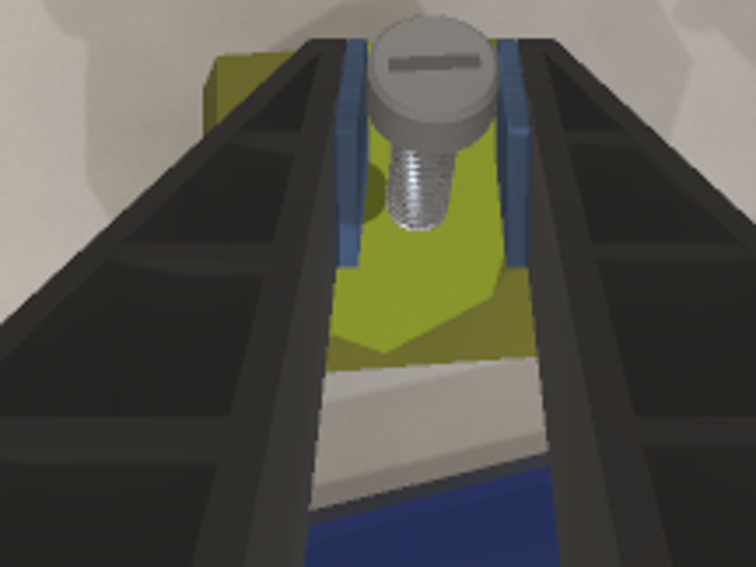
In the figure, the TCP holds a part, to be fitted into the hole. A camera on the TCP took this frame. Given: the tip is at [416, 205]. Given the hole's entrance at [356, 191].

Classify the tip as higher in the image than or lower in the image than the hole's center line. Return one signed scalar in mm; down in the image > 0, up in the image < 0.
4.0
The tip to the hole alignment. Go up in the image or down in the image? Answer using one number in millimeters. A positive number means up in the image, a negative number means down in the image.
4.0
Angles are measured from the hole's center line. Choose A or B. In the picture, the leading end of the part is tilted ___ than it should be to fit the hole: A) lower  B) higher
A
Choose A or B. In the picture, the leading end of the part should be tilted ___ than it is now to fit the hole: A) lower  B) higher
B
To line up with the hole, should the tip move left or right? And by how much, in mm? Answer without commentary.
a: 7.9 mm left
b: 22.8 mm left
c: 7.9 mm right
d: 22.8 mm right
a
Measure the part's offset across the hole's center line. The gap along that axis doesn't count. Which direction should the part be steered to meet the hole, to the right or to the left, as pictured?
It should be steered to the left.
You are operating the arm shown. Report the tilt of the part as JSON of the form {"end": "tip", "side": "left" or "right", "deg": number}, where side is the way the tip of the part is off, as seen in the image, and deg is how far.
{"end": "tip", "side": "left", "deg": 2}
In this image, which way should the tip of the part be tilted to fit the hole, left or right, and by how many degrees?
Right, 2 degrees
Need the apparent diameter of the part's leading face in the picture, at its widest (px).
61 px
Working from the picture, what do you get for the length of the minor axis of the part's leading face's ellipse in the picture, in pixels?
53 px
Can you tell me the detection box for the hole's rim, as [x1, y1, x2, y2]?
[325, 159, 388, 224]
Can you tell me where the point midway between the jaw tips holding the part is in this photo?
[432, 99]
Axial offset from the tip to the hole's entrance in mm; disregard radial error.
Can't tell exactly from nearly end-on: probably 12 to 34 mm. A look from the side would help.
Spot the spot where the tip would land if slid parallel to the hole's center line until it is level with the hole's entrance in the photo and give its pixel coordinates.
[410, 220]
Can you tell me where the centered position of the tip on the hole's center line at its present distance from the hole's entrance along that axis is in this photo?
[354, 172]
